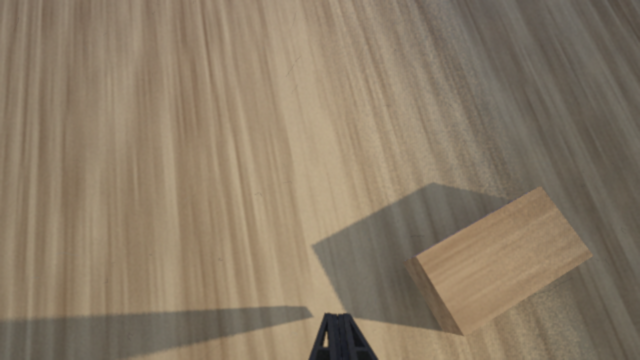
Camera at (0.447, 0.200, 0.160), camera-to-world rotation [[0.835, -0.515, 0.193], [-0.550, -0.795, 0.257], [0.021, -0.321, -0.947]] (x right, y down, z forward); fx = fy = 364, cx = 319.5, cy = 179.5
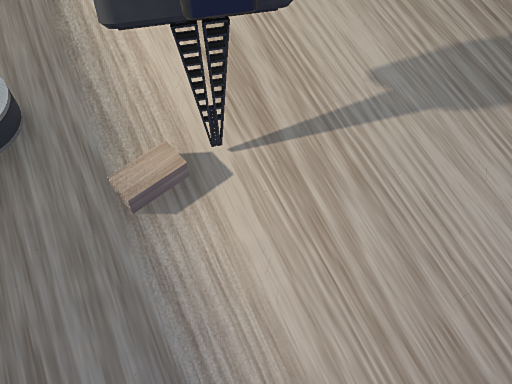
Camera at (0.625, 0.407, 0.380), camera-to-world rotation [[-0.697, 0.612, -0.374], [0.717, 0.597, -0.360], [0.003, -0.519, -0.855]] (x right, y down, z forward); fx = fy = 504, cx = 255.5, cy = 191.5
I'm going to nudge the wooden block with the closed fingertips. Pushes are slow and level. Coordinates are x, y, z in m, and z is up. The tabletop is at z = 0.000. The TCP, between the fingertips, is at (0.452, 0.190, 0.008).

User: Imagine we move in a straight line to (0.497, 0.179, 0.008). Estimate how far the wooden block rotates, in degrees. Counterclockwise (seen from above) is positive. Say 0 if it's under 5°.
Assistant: 0
